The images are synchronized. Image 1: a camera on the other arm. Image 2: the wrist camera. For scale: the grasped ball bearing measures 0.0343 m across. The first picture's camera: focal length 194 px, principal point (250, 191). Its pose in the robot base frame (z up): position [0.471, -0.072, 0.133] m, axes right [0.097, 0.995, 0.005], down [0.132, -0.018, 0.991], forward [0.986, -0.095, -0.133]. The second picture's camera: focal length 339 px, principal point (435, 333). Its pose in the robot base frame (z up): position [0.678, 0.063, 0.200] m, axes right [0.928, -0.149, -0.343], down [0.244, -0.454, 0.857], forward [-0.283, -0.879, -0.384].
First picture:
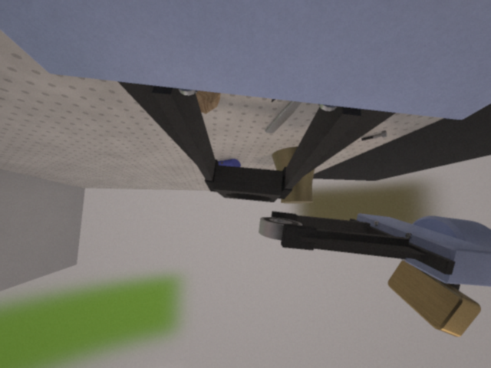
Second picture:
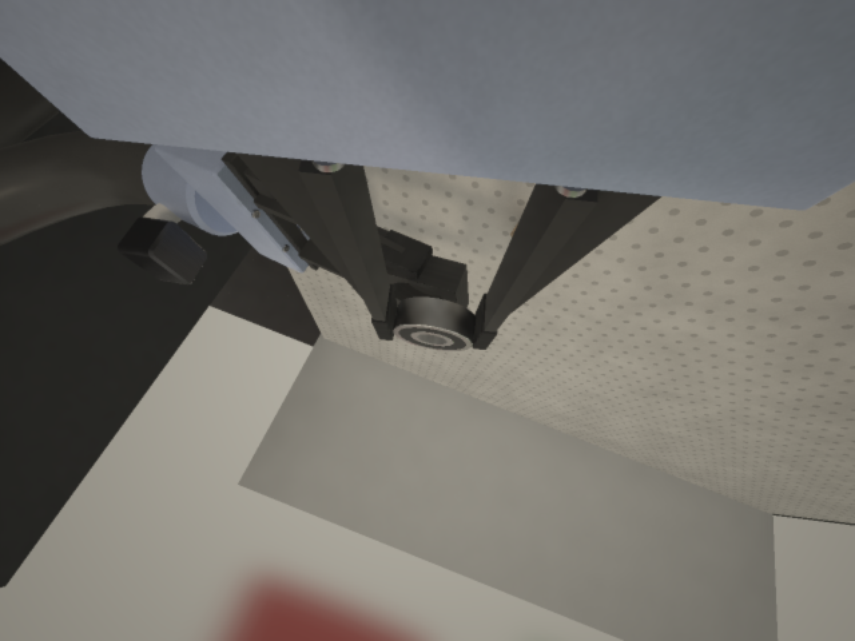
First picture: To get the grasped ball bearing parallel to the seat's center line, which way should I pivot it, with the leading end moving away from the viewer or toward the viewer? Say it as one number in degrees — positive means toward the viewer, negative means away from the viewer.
-10.0

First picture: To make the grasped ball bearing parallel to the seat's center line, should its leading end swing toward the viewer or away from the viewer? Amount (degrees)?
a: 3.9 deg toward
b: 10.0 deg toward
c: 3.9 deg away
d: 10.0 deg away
d

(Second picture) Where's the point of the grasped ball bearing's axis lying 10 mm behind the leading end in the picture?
(432, 335)

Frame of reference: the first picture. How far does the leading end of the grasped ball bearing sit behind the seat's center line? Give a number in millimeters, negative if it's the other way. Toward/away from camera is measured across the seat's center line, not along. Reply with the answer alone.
19.9

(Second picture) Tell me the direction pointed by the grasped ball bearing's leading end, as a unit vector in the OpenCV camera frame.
[0.18, -0.94, 0.29]

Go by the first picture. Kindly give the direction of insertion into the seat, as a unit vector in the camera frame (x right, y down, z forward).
[0.10, -0.98, 0.15]

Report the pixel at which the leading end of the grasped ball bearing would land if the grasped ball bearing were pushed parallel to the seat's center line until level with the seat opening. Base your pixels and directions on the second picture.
(448, 284)

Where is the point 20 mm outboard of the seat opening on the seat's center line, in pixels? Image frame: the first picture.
(246, 224)

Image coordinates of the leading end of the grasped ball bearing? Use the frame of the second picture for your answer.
(437, 313)

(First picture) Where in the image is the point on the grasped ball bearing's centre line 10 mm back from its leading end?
(279, 232)

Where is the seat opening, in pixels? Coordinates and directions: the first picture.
(248, 197)

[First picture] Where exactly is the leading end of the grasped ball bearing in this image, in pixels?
(280, 221)

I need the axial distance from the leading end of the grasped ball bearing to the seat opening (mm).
15.0 mm

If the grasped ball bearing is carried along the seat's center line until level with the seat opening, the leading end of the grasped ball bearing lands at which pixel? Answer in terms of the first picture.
(282, 203)

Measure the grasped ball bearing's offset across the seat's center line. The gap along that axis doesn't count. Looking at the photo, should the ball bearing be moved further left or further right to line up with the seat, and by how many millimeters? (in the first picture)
Further left, 26.6 mm

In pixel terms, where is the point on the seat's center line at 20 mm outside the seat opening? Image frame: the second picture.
(406, 333)

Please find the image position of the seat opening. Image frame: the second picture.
(420, 300)
